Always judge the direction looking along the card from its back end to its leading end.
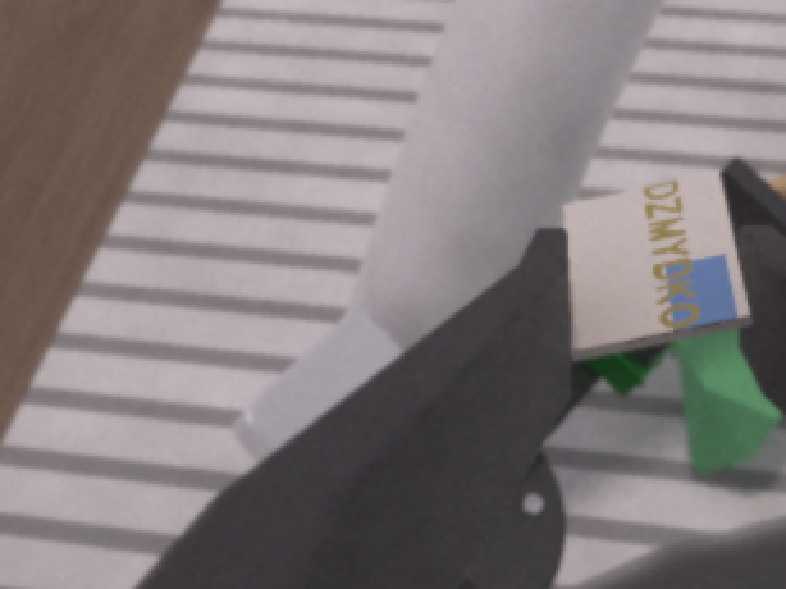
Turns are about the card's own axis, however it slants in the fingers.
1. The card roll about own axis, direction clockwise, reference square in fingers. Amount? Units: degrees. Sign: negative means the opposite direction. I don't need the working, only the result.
-14.4
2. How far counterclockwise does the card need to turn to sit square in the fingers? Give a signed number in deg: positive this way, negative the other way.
-14.4
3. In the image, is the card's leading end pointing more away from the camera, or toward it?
away
